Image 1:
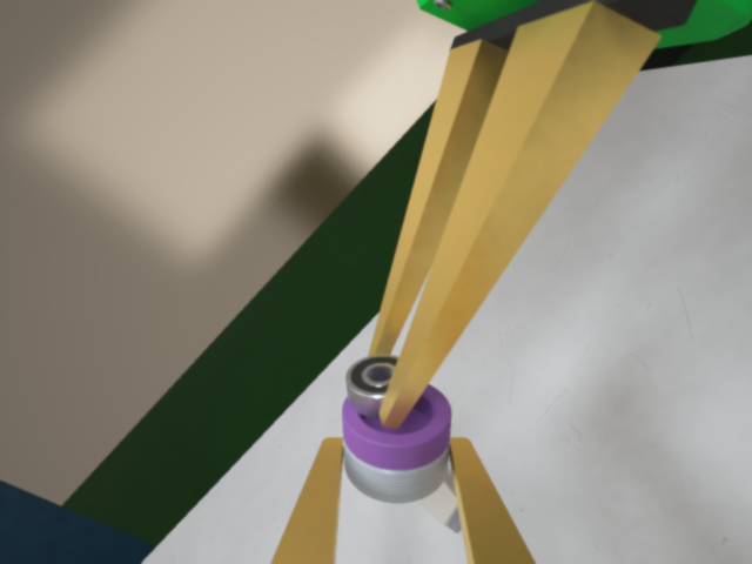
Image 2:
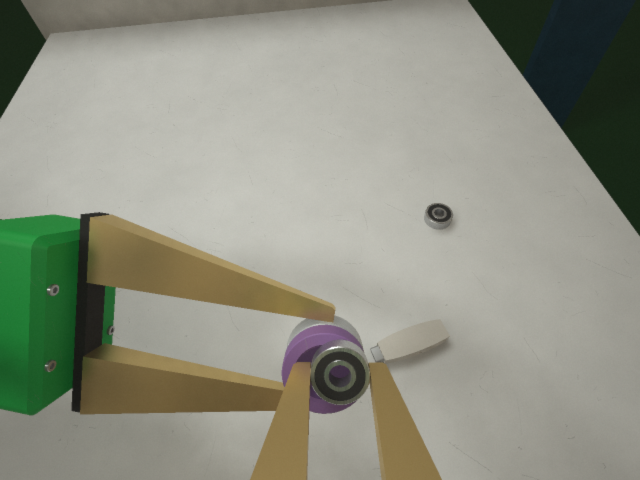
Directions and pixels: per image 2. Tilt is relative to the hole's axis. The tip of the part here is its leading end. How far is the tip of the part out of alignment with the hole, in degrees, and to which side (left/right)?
2 degrees, right

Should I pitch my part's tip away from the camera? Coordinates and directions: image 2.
No.

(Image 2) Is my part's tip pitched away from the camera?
Yes.

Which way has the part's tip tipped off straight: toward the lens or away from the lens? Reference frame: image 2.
Away from the lens, by 4°.

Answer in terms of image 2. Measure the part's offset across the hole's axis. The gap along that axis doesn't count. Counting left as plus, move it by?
6 mm

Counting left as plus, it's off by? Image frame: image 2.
-6 mm

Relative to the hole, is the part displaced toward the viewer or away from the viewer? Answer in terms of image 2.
Toward the viewer
